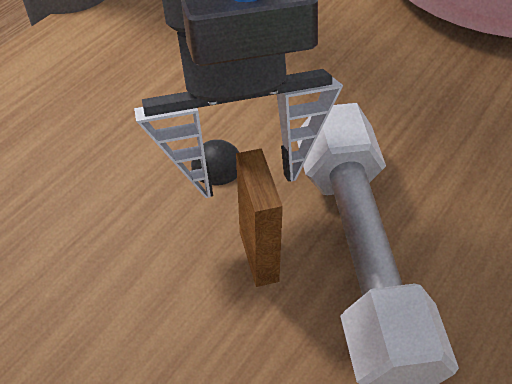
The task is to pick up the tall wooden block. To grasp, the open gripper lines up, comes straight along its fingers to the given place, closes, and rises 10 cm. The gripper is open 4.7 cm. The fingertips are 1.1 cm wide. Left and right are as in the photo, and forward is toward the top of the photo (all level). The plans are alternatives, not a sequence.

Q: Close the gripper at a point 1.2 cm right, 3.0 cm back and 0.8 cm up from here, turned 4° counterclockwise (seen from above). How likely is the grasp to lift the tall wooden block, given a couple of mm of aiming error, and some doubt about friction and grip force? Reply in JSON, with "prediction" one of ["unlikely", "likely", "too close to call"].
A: {"prediction": "likely"}

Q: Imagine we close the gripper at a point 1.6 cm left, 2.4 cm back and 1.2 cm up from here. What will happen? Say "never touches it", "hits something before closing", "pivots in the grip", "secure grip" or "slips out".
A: hits something before closing

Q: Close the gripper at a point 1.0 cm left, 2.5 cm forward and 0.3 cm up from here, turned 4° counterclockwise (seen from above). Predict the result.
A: The fingers miss it, and close on air.

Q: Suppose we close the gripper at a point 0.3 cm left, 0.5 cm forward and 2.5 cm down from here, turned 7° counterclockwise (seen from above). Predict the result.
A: The fingers miss it, and close on air.

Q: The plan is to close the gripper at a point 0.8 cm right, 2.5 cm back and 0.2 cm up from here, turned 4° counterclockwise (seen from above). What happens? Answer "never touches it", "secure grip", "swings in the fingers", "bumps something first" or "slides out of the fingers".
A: secure grip

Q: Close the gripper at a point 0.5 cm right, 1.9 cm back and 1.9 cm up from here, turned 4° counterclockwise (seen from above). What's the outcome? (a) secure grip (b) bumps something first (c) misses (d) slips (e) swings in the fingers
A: a

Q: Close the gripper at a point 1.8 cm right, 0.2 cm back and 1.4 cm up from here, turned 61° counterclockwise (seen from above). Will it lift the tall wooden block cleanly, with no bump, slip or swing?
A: No.
